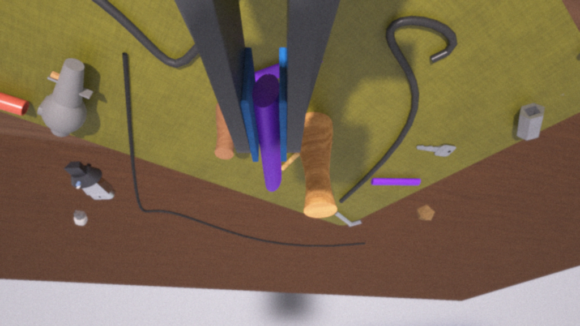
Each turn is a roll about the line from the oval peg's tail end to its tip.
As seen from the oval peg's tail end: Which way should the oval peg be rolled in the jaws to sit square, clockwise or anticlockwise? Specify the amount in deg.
Anticlockwise, 11°
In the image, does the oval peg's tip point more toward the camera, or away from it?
Away
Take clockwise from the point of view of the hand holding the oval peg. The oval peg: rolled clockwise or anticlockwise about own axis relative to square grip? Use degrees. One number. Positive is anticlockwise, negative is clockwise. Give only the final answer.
-11
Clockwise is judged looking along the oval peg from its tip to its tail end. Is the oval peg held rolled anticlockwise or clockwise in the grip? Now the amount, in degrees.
Anticlockwise, 11°
